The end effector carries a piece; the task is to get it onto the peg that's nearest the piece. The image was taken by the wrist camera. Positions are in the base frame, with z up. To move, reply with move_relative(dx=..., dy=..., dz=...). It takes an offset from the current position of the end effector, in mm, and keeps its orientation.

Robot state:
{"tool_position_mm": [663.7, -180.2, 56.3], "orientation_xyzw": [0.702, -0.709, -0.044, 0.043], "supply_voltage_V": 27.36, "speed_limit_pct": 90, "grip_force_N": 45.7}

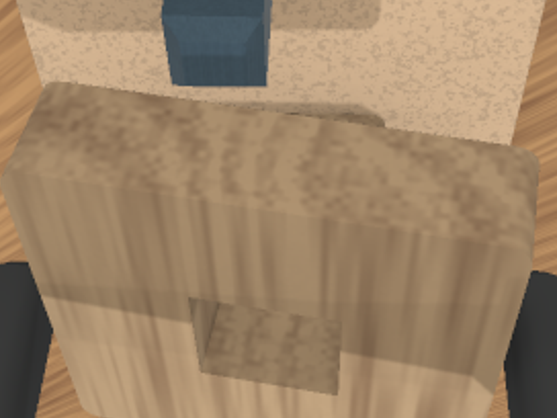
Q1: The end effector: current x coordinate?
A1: 663.7 mm
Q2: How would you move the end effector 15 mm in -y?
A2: move_relative(dx=0.0, dy=-15.0, dz=0.0)
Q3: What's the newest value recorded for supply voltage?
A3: 27.36 V
